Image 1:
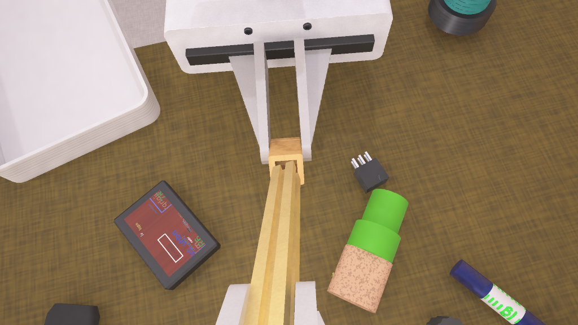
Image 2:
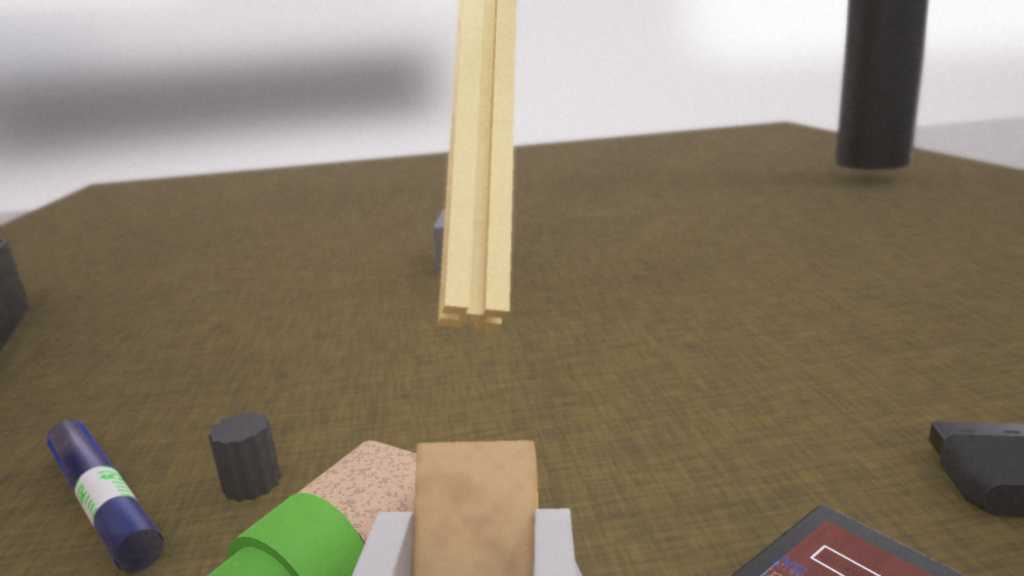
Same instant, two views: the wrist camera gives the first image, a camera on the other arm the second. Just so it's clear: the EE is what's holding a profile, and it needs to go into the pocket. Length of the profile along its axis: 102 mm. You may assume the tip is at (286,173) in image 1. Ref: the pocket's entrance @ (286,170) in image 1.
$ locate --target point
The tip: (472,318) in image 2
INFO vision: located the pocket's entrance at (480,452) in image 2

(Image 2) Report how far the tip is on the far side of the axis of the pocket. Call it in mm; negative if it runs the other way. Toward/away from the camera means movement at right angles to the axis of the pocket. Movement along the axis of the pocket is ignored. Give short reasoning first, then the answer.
Image 2: tip at (472,318), pocket at (480,452)
Image 1: tip at (286,173), pocket at (286,170)
Let g be the gap along the axis, d the offset away from image 2's camera, and s the offset to the right in image 2
s ≈ -1.5 mm
In image 2 it looks 20.9 mm out along the axis: 0.98 g - 0.18 d = 20.9
In image 1 it looks 1.2 mm out along the axis: 0.42 g + 0.89 d + 0.17 s = 1.2
Solving: g = 19.9 mm, d = -7.8 mm
Final answer: -7.8

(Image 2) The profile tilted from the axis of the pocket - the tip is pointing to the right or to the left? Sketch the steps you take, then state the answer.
Tip at (472,318)
50 mm back along its center line: (483,65)
If it were straight, that would be at (475,72)
The difference has a component of 8.4 px to the right
At about 5.32 px/mm, that's 8.4 / 5.32 = 1.6 mm
Its tail end leans asin(1.6 / 50) = 2° that way, so its tip points to the left
Final answer: left

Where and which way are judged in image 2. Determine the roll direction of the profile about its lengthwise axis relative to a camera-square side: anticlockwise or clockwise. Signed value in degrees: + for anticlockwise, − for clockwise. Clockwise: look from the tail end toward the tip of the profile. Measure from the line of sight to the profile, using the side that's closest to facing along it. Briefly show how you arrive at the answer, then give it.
Across its tip, its midline runs from (441,315) to (502,321)
Square to the camera, that would run from (440,317) to (503,319)
So it's rolled about 8° anticlockwise
Final answer: 8

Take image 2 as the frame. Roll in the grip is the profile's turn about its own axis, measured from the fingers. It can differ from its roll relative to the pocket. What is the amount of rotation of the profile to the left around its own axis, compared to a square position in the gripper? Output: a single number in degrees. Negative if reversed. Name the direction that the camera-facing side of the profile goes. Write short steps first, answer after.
Across its tip, its midline runs from (441,315) to (502,321)
Square in the fingers, that would run from (441,318) to (503,318)
So it's rolled about 16° to the right
Final answer: -16

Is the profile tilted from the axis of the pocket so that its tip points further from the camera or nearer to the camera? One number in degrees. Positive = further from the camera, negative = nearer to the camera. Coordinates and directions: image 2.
2

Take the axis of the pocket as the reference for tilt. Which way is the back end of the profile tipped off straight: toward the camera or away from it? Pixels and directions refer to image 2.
The back end is tipped toward the camera.

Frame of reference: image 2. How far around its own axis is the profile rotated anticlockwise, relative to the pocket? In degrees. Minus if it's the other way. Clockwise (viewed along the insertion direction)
16
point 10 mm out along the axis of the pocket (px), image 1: (286,179)
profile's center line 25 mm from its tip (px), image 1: (284,197)
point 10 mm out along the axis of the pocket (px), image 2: (480,391)
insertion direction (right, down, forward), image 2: [0.01, 0.91, -0.40]
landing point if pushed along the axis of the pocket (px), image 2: (470,443)
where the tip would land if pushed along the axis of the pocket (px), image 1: (286,156)

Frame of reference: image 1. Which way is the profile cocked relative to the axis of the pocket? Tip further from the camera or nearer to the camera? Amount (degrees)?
2 deg further
